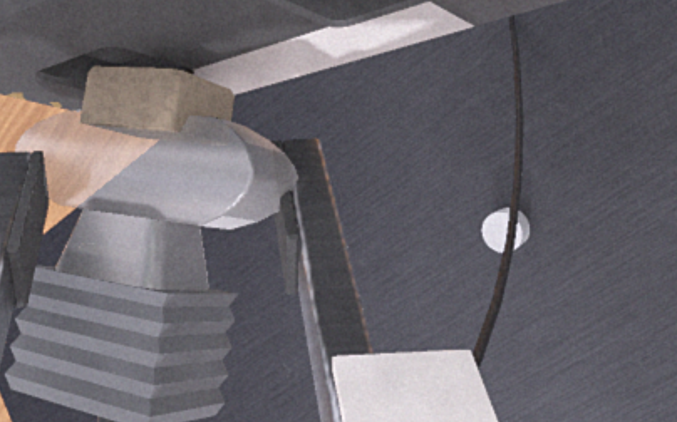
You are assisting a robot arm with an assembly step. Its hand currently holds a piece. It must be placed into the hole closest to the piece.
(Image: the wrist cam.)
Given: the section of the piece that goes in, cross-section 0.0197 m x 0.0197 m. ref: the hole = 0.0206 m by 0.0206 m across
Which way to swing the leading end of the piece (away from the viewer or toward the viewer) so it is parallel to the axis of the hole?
away

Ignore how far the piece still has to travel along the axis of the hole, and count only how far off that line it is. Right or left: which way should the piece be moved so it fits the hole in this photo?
left

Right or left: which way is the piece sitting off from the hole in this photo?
right

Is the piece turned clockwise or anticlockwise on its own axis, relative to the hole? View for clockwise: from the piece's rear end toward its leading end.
clockwise

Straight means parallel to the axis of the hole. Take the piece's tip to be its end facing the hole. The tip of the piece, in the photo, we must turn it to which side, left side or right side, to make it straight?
left

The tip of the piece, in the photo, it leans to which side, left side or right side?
right

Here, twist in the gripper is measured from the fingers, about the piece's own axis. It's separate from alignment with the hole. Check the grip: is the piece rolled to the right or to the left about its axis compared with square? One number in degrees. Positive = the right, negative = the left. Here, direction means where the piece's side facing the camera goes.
-32.6

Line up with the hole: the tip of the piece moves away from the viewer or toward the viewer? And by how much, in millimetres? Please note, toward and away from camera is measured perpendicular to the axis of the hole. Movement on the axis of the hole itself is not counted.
5 mm away

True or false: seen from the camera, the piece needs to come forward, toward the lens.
False

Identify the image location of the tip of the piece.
(163, 78)

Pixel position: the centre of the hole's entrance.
(114, 73)

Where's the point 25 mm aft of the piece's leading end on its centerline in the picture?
(140, 225)

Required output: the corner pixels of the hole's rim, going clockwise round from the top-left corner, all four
(33, 75), (111, 46), (195, 72), (117, 97)

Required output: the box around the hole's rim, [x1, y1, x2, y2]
[33, 46, 195, 97]

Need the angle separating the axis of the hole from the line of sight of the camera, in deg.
72.0

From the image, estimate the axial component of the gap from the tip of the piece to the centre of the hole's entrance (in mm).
3

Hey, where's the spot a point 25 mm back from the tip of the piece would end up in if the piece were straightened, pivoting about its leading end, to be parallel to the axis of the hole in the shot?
(165, 225)

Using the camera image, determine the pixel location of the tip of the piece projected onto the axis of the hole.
(114, 87)

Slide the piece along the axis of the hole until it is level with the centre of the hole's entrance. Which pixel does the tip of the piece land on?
(163, 65)

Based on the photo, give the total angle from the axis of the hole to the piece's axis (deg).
13.2

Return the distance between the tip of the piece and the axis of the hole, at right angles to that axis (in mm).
10
